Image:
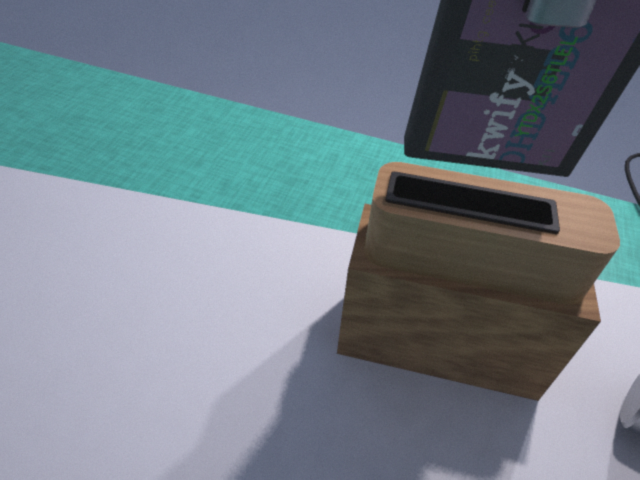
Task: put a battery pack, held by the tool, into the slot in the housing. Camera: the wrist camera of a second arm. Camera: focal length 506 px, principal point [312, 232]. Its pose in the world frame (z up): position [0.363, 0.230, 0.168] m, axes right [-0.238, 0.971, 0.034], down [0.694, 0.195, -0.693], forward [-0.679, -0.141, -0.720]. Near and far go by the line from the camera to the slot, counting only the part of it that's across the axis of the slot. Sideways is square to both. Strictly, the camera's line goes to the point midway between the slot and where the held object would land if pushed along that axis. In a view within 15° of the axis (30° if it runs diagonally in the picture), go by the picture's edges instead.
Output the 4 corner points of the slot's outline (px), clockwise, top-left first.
[396, 174], [550, 202], [553, 226], [392, 196]

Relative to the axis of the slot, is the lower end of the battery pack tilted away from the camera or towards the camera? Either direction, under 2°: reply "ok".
Away

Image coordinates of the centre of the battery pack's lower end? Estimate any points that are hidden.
[485, 155]

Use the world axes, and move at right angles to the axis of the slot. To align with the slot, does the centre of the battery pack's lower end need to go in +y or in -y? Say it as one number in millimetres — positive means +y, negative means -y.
+0.1

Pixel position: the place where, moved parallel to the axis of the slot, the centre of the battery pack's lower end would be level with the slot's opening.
[471, 194]

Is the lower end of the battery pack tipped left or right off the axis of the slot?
Left

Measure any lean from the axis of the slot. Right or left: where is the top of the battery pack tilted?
right

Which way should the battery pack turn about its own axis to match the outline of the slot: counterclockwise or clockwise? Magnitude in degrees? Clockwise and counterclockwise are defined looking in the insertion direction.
Clockwise, 8°

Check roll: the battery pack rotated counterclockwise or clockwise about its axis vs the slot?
Counterclockwise

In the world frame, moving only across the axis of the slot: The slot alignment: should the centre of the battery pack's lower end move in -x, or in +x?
+x

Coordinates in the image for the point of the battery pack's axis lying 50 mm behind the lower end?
[532, 48]

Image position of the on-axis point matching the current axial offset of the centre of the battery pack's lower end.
[485, 160]

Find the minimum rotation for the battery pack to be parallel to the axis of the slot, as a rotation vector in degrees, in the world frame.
[3, -3, 0]

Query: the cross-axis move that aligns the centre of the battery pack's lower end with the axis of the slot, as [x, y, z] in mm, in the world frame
[3.2, 0.1, 0.0]

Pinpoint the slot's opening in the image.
[471, 199]

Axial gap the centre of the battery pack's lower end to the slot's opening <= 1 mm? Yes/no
No

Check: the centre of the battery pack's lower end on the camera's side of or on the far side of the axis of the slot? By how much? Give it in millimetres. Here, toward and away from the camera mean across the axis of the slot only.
Far side, 3.1 mm

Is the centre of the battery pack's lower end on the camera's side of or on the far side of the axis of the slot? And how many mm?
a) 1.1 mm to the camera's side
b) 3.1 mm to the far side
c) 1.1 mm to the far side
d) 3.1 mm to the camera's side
b
